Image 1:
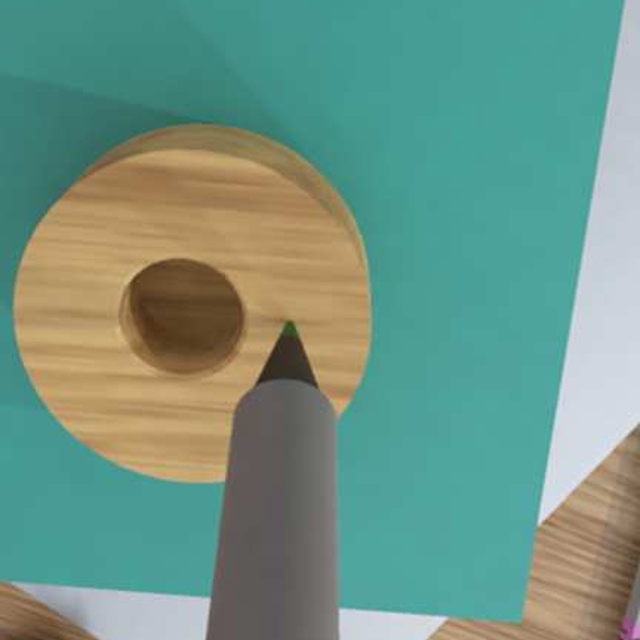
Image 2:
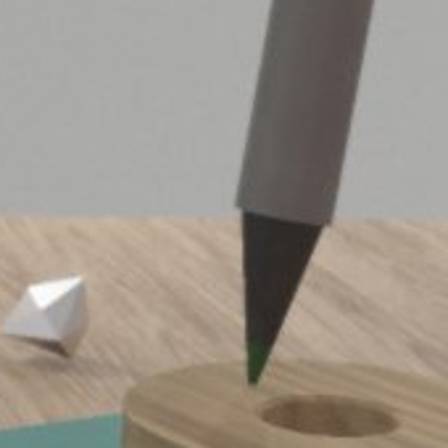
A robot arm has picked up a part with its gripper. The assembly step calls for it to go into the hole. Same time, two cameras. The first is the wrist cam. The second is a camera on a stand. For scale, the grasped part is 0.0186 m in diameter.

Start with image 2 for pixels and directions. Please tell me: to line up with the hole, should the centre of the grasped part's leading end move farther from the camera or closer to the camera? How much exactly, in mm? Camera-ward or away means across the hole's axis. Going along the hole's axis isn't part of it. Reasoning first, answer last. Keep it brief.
Image 2: leading end at (252, 383), hole at (330, 415)
Image 1: leading end at (290, 324), hole at (180, 319)
Let g be the gap along the axis, d the offset away from image 2's camera, and s the offset to the right in image 2
s ≈ -14.8 mm
In image 2 it looks 4.9 mm out along the axis: 0.96 g + 0.27 d + 0.01 s = 4.9
In image 1 it looks 21.3 mm across the axis (right is positive): 0.93 d - 0.37 s = 21.3
Solving: g = 0.5 mm, d = 17.0 mm
So: 17.0 mm closer
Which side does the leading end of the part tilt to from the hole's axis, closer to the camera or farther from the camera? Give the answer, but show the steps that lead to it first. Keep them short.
If it were straight, the part would be seen about 75° from end-on
It's seen about 82° from end-on
Its tail end leans 82 - 75 = 7° farther from the camera, so its leading end points closer to the camera
So: Closer
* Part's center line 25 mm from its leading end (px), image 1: (286, 397)
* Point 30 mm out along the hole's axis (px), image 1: (156, 382)
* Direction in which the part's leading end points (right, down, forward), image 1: [0.00, -0.48, 0.88]
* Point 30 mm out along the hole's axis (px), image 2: (341, 254)
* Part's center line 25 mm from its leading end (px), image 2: (276, 254)
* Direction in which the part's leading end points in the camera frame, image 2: [-0.20, 0.97, 0.13]
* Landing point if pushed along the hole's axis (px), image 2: (252, 385)
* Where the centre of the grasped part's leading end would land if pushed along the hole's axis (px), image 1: (290, 324)
